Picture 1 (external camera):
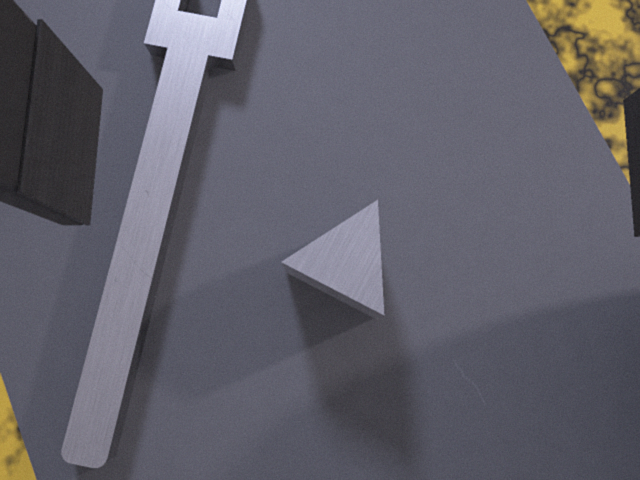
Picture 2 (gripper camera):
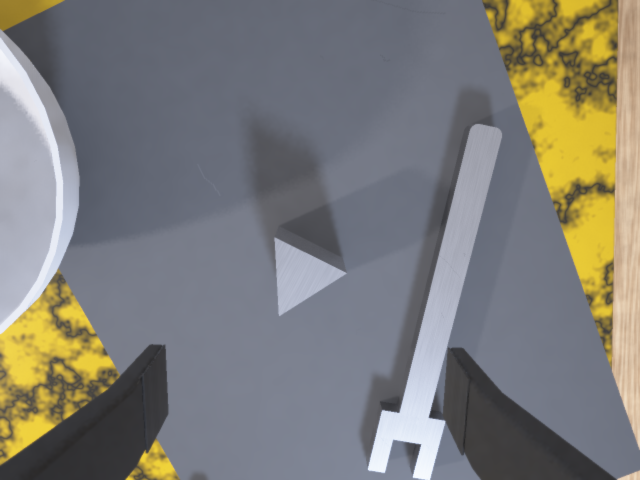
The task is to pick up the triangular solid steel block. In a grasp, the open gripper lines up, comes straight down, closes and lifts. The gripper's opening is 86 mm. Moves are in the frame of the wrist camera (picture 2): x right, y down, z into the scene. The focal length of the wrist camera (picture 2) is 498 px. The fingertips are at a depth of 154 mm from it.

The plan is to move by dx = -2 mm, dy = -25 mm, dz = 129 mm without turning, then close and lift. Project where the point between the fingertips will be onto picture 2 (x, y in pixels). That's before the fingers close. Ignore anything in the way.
(310, 273)

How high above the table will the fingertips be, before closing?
31 mm

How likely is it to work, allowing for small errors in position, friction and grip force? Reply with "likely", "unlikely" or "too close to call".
likely

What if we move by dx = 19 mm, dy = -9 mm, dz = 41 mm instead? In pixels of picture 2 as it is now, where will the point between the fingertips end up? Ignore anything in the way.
(358, 327)

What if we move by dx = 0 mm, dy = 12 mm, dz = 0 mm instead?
(306, 418)

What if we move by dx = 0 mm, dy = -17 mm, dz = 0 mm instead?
(306, 326)

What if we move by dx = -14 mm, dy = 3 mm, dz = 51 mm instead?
(276, 353)

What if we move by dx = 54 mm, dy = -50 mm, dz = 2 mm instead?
(478, 219)

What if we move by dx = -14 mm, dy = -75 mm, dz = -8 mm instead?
(260, 132)

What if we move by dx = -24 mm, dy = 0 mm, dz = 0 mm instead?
(228, 380)

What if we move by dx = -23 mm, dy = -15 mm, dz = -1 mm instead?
(233, 333)
